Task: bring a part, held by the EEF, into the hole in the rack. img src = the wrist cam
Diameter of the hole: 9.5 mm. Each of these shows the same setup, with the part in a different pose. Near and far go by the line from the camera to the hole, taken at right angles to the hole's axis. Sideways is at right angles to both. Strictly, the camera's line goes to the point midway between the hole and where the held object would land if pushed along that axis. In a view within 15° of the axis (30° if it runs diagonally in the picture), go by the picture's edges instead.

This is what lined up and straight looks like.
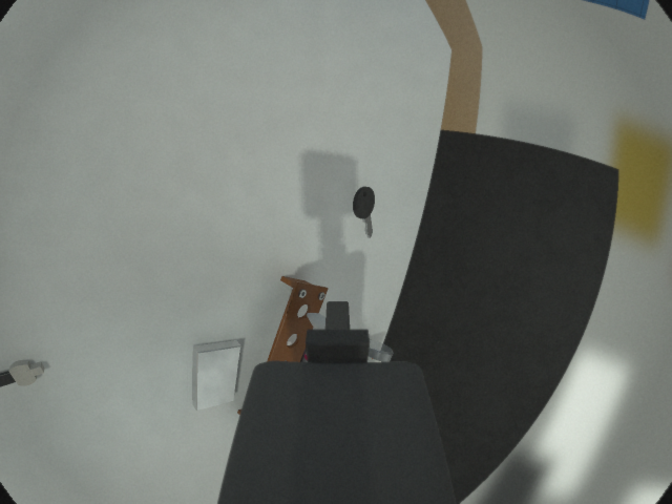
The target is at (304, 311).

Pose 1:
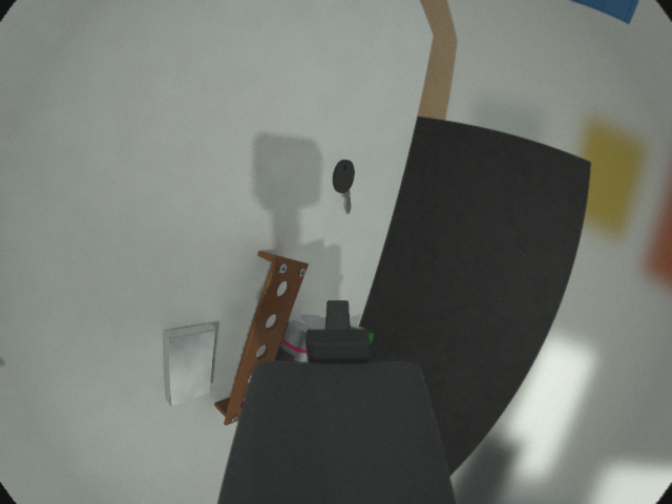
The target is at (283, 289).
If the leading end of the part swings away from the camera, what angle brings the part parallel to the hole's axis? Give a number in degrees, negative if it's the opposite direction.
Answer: 19
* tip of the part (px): (301, 316)
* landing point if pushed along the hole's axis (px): (285, 307)
